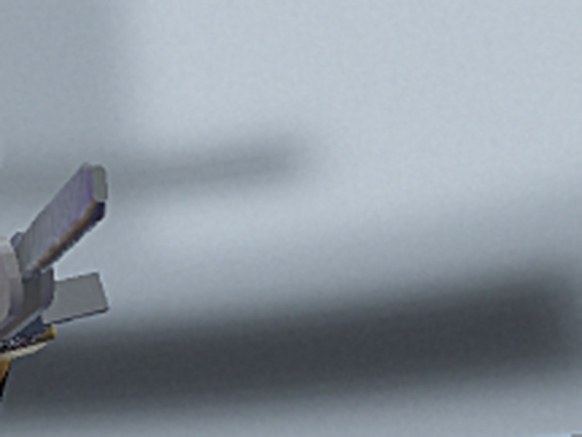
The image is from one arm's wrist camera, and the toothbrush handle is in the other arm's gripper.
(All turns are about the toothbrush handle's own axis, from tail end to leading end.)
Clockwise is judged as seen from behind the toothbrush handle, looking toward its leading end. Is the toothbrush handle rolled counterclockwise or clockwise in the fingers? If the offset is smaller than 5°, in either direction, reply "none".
counterclockwise

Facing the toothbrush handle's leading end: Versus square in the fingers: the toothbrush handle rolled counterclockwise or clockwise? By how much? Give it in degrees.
clockwise, 15°

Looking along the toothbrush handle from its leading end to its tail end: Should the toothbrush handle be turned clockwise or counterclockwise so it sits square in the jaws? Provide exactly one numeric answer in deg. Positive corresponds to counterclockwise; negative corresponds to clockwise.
15
